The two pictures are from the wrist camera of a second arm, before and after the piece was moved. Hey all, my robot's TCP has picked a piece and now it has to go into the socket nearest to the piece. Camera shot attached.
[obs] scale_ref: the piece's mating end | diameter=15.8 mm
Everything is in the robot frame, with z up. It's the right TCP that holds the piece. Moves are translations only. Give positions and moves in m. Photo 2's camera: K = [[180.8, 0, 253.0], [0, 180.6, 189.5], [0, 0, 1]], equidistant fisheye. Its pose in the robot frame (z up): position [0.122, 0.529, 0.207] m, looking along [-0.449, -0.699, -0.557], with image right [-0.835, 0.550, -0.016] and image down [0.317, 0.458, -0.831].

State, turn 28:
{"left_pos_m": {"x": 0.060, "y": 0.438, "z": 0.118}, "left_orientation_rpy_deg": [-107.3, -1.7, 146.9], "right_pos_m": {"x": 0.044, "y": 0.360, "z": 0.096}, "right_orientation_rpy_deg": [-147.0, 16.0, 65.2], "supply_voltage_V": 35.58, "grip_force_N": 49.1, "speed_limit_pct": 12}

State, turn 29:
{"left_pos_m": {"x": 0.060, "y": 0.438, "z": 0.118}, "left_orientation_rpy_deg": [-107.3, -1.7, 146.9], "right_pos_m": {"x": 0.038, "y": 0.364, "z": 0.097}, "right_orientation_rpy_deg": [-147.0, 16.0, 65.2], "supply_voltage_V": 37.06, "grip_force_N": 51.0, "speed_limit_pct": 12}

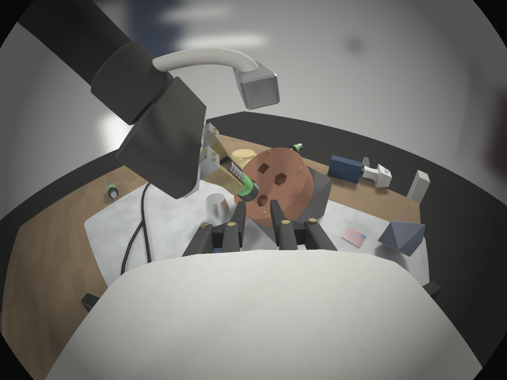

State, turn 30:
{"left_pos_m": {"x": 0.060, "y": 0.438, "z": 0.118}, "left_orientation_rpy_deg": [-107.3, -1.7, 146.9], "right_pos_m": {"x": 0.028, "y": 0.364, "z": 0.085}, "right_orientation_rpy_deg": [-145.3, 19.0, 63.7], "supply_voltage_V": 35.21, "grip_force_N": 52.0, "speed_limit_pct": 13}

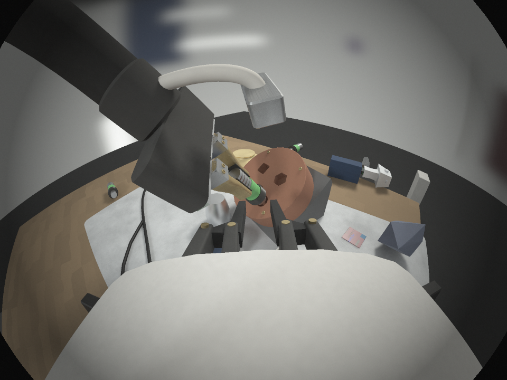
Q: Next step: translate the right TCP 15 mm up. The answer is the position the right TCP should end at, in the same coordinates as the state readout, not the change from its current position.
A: {"x": 0.028, "y": 0.364, "z": 0.100}
